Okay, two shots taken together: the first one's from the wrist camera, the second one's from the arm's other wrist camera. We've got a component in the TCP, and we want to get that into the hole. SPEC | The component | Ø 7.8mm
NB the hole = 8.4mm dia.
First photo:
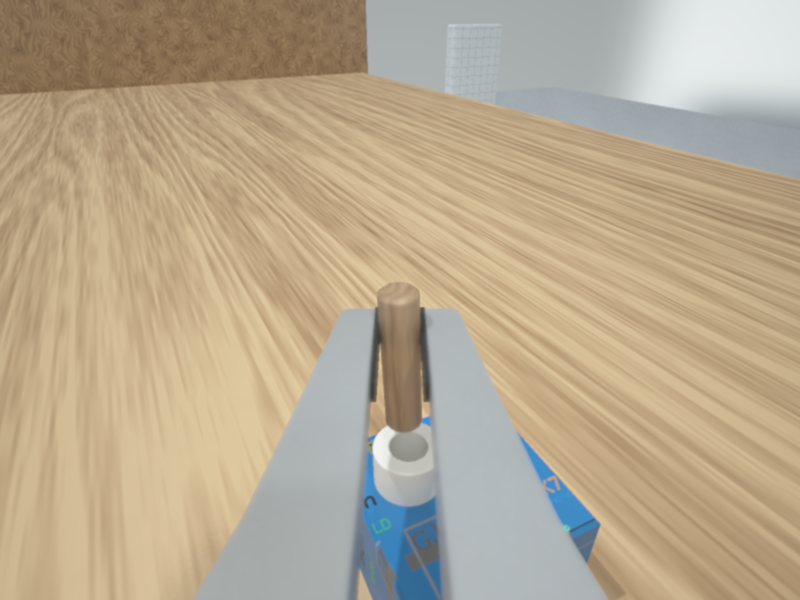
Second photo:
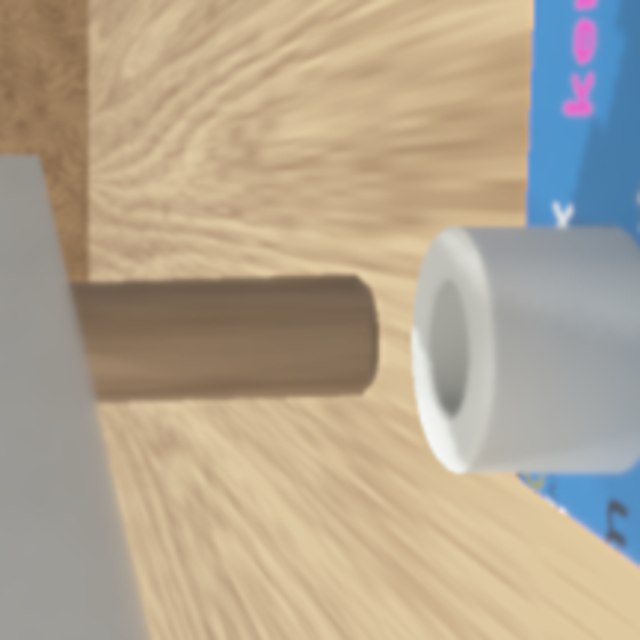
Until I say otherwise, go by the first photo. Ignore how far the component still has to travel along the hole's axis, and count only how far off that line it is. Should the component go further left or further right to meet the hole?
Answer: right

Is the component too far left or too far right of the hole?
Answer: left

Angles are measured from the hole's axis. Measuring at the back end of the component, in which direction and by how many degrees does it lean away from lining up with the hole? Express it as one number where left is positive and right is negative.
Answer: +2°

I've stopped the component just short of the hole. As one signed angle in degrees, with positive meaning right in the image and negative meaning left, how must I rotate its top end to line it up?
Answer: 2°

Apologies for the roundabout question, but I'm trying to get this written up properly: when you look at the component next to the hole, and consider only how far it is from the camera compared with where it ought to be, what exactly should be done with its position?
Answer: Move it closer to the camera

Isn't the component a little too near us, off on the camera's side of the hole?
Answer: No
